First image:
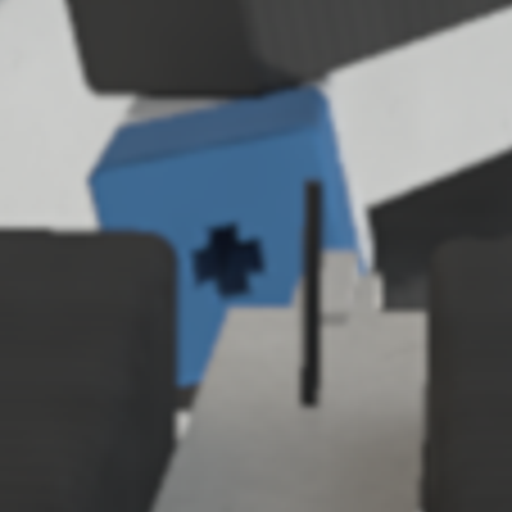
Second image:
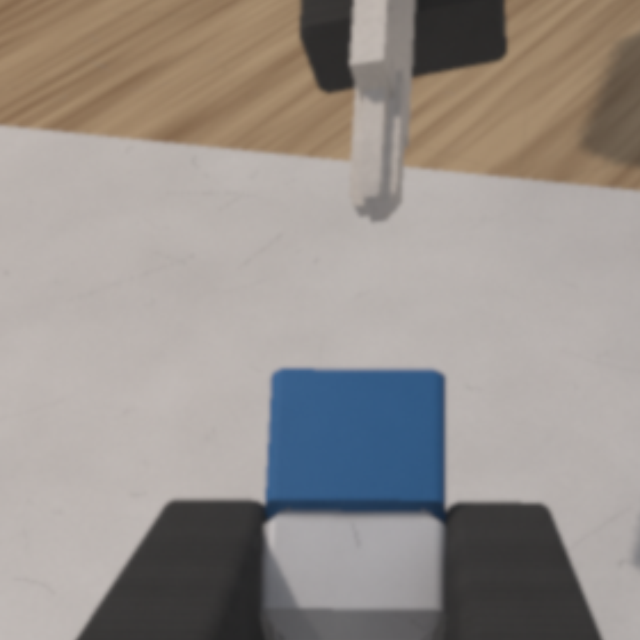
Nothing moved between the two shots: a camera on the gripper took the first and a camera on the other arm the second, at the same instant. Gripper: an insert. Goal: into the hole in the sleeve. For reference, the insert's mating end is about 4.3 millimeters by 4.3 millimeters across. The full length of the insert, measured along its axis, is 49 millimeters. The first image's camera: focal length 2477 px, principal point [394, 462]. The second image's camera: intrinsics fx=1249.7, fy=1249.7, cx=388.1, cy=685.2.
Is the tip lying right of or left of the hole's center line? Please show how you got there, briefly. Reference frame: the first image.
Tip at [341, 285], hole at [226, 261]
Gap along the axis ≈ 15.6 mm
Pushed straight in, it lands at [350, 218]
Its miss has a component of 125.1 px right
Scale that way ≈ 16.39 px/mm
Offset = 125.1 / 16.39 = 7.6 mm
So: Right
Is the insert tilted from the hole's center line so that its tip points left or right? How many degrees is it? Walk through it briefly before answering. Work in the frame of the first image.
Tip at [341, 285]
30 mm back along its center line: [306, 449]
If it were straight, that would be at [317, 466]
The difference has a component of 10.9 px left
At about 23.05 px/mm, that's 10.9 / 23.05 = 0.5 mm
Its back end leans asin(0.5 / 30) = 1° that way, so its tip points right
So: 1° right
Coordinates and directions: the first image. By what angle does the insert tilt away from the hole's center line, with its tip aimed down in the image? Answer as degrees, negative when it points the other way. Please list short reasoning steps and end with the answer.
Tip at [341, 285]
30 mm back along its center line: [306, 449]
If it were straight, that would be at [317, 466]
The difference has a component of 16.3 px up in the image
At about 21.79 px/mm, that's 16.3 / 21.79 = 0.7 mm
Its back end leans asin(0.7 / 30) = 1° that way, so its tip points down in the image
So: 1
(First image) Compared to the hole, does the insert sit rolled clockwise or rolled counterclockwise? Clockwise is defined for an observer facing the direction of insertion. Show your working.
Across its tip, its midline runs from [313, 284] to [369, 286]
Matched to the hole, that would run from [314, 290] to [369, 280]
So it's rolled about 13° clockwise
So: Clockwise
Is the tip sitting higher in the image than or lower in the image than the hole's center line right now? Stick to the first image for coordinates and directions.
Higher
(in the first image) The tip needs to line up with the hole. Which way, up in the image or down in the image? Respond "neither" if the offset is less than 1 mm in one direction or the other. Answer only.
Down
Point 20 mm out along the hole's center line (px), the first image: [196, 355]
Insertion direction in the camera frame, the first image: [0.01, -0.33, 0.94]
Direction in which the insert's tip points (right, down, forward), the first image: [0.03, -0.31, 0.95]
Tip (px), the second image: [374, 209]
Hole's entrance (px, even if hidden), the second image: [360, 414]
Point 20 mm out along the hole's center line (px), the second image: [364, 231]
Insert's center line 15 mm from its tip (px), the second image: [381, 78]
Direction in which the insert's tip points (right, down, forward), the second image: [-0.04, 0.93, -0.36]
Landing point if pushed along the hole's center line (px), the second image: [371, 361]
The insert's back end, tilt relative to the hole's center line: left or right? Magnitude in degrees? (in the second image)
2° right
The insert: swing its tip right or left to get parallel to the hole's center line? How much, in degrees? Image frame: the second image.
2° right
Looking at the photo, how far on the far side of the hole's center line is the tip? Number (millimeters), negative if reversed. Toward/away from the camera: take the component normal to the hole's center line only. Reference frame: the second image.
-8.1
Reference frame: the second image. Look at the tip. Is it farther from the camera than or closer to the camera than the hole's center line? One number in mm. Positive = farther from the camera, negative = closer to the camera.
-8.1
